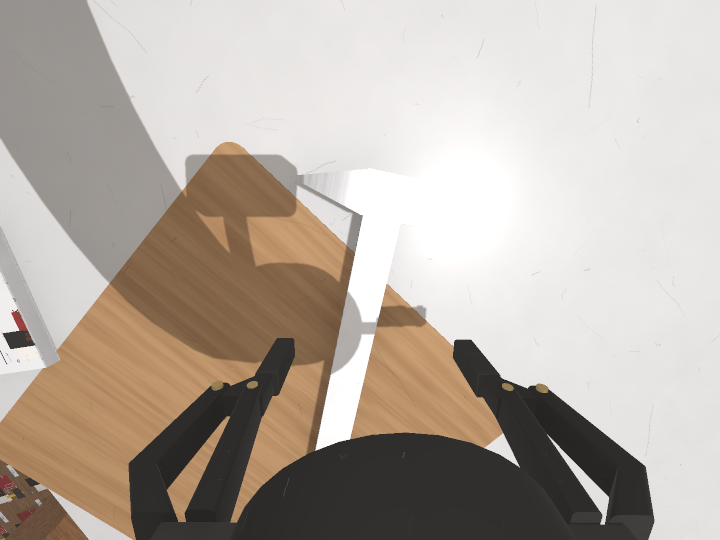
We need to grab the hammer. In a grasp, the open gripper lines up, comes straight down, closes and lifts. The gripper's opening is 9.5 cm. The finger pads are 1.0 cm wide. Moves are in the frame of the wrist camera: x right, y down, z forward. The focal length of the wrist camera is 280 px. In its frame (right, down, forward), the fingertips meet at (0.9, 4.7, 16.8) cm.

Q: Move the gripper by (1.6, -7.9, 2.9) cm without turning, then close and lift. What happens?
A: It's held firmly, and lifts cleanly.

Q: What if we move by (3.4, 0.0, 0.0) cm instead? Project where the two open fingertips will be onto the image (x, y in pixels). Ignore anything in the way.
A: (351, 347) and (509, 349)
